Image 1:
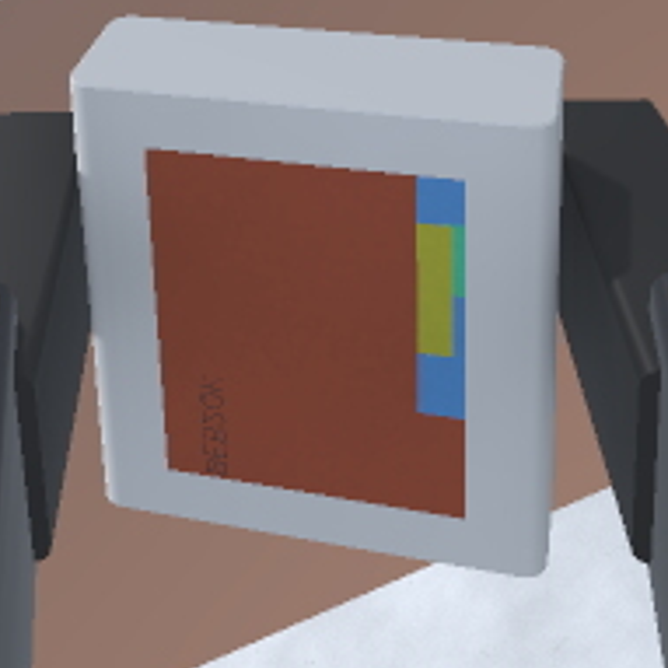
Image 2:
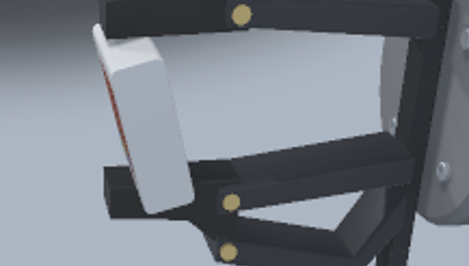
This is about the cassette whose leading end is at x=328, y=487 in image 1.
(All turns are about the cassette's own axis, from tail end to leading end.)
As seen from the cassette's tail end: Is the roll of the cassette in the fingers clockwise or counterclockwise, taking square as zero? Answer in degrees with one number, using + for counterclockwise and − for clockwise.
-13

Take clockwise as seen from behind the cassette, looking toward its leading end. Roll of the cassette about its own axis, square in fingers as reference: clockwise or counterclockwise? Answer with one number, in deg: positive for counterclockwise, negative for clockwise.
-13

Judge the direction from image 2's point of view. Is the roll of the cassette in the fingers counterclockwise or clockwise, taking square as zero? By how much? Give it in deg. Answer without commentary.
13 degrees counterclockwise

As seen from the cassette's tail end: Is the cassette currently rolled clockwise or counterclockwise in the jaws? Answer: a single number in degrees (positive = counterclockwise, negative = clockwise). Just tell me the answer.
-13
